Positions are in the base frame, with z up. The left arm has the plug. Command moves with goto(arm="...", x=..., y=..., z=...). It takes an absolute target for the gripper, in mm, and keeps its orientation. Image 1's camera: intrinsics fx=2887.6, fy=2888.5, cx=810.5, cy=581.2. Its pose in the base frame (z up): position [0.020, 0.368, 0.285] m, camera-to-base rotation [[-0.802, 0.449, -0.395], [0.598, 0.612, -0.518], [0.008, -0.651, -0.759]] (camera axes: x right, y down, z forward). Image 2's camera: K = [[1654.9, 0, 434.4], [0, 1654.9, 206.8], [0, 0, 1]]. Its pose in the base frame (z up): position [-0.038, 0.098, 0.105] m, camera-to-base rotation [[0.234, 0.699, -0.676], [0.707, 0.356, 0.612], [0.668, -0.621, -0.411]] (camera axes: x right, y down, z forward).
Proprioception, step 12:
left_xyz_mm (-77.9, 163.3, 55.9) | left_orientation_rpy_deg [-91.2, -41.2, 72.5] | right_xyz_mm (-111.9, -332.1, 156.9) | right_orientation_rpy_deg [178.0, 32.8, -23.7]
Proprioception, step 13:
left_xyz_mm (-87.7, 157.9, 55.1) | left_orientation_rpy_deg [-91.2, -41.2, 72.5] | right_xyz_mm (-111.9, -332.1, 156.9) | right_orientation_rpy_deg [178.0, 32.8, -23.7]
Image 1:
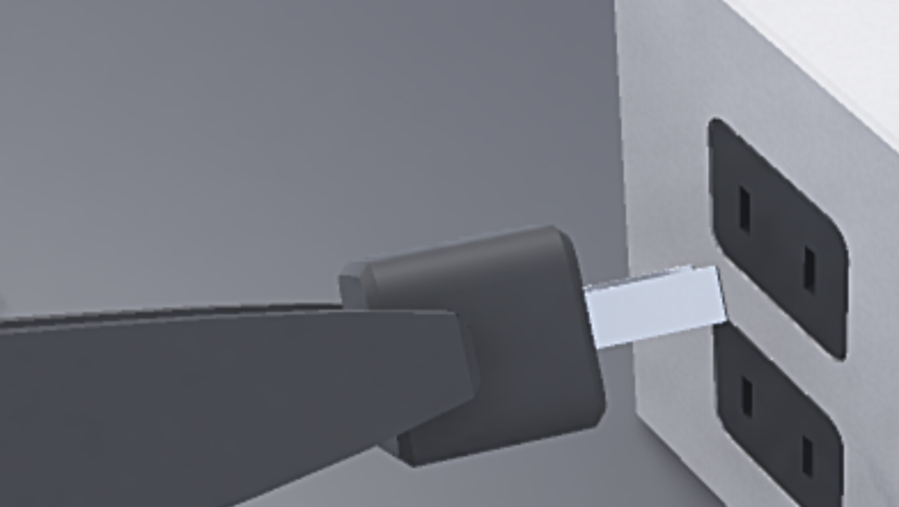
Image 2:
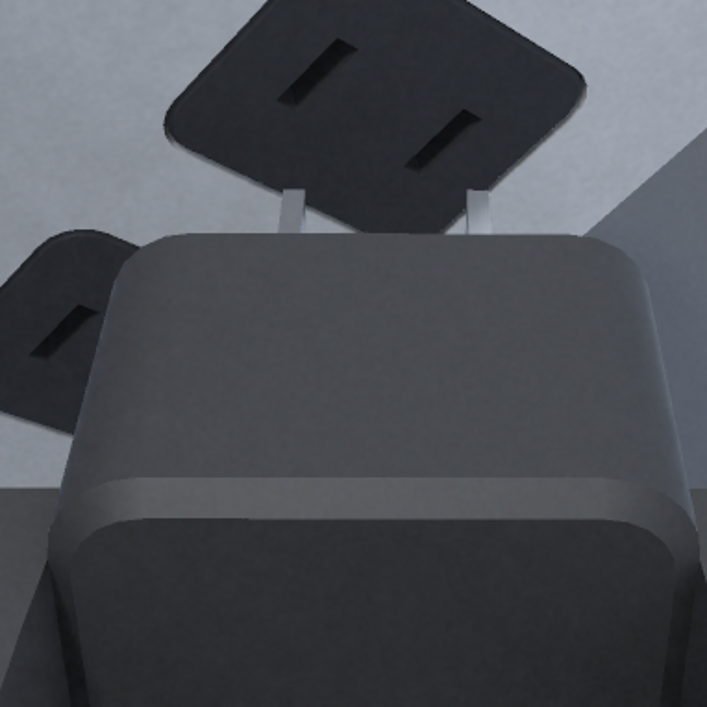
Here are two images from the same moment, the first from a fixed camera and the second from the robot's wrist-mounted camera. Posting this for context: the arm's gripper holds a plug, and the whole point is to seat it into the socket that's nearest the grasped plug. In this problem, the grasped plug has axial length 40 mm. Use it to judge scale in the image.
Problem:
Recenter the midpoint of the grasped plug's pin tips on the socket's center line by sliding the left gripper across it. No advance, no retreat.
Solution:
goto(arm="left", x=-87.7, y=157.9, z=57.8)

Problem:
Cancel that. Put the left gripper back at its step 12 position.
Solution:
goto(arm="left", x=-77.9, y=163.3, z=55.9)

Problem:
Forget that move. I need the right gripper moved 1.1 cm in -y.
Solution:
goto(arm="right", x=-111.9, y=-343.1, z=156.9)

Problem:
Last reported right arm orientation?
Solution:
[178.0, 32.8, -23.7]
